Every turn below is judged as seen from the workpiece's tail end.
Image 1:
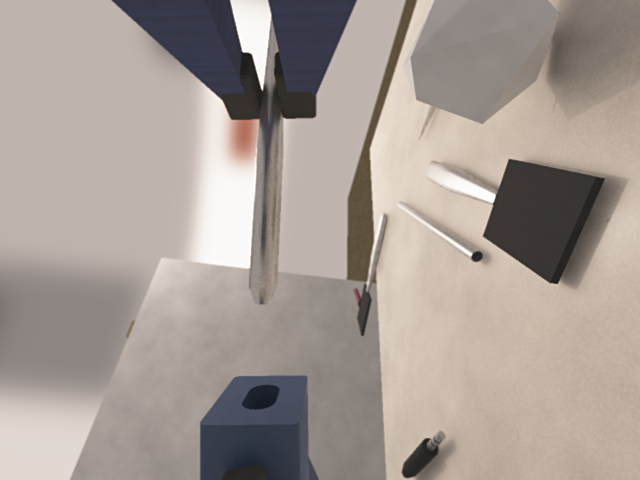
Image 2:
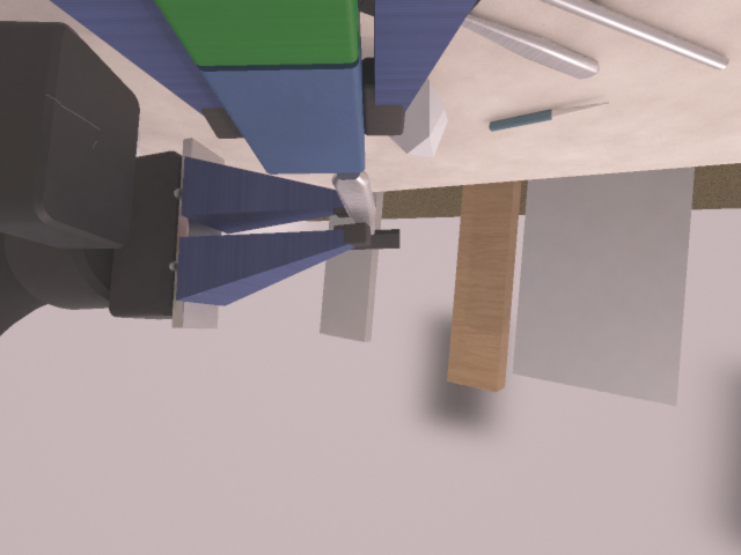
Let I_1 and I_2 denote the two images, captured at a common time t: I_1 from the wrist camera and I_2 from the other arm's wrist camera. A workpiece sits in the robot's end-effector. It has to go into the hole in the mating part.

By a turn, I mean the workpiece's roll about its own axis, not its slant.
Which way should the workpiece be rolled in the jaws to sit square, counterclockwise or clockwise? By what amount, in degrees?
0°
